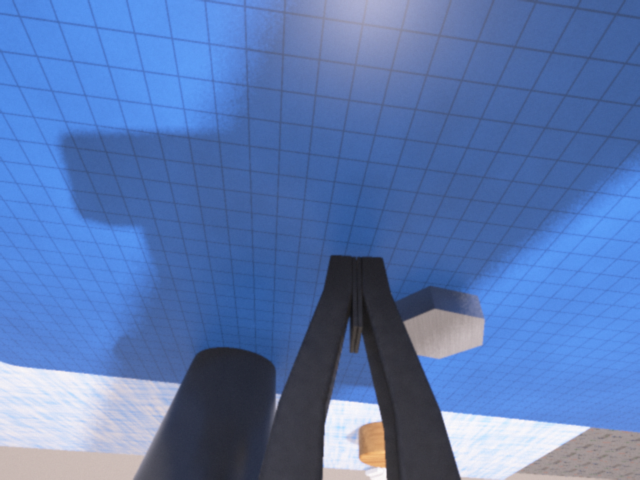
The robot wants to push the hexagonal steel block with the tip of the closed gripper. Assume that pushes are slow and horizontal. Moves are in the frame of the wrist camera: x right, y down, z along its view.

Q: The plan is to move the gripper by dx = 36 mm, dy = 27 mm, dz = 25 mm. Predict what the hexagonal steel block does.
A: It slides along with almost no turn.

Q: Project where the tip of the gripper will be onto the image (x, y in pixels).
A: [422, 321]

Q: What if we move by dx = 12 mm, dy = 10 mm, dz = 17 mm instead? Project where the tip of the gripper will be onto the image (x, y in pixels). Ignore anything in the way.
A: [377, 289]

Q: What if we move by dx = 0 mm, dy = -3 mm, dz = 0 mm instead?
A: [355, 263]
